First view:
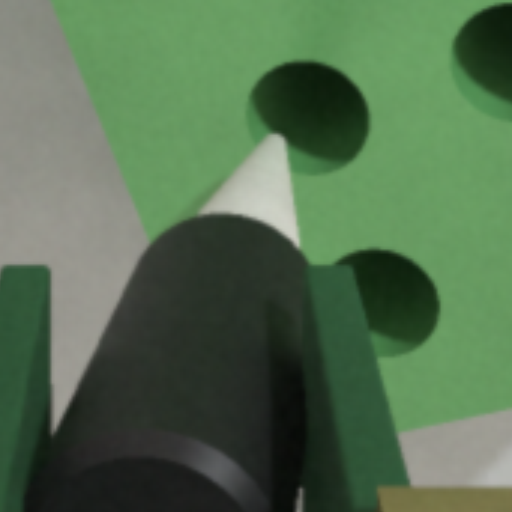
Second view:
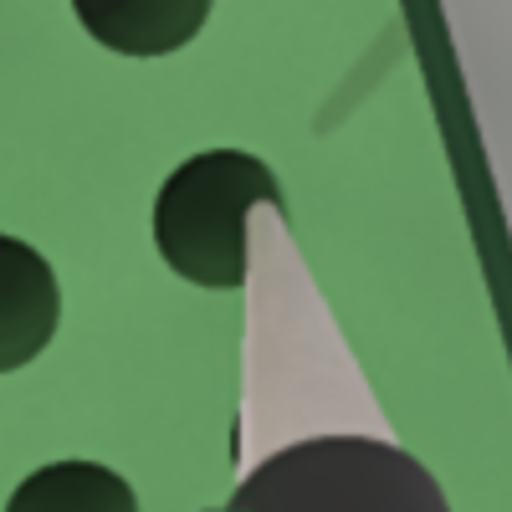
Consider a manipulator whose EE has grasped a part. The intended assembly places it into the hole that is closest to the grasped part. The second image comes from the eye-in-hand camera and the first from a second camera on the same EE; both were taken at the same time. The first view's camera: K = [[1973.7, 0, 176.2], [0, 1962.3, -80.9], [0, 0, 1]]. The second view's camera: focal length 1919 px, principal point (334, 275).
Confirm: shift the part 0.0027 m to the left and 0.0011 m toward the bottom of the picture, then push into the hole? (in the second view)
No. Tilt the part's rear end 6° to the right and 12° toward the top of the picture, pivoting on its leading end. Then make that move, and guide it straight in.
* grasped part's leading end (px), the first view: (273, 145)
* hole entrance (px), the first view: (307, 118)
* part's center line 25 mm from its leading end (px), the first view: (254, 208)
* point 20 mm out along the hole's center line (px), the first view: (274, 207)
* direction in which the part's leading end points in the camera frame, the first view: [0.11, -0.10, 0.99]
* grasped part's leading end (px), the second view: (263, 214)
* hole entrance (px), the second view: (223, 219)
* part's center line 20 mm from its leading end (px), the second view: (284, 309)
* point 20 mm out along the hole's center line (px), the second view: (266, 260)
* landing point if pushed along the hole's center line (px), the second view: (254, 206)
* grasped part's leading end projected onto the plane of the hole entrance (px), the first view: (280, 127)
